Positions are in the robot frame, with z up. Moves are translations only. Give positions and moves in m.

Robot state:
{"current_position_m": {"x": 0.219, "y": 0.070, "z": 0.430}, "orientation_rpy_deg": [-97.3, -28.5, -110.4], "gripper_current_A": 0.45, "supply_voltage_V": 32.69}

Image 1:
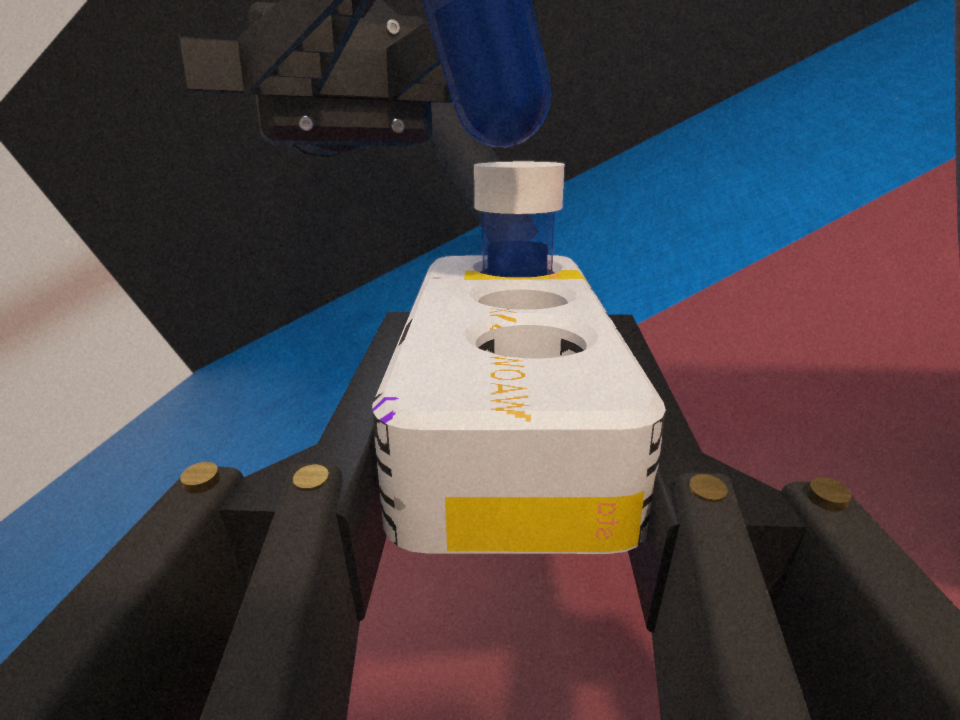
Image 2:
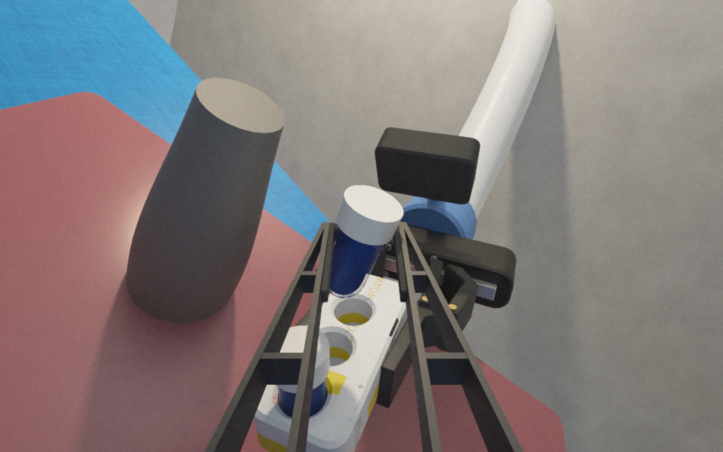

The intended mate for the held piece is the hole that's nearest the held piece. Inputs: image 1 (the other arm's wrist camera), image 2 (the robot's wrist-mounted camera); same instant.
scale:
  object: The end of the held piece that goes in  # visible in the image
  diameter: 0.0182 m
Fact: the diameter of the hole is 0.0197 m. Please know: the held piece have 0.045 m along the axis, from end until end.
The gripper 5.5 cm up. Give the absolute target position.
{"x": 0.219, "y": 0.070, "z": 0.485}
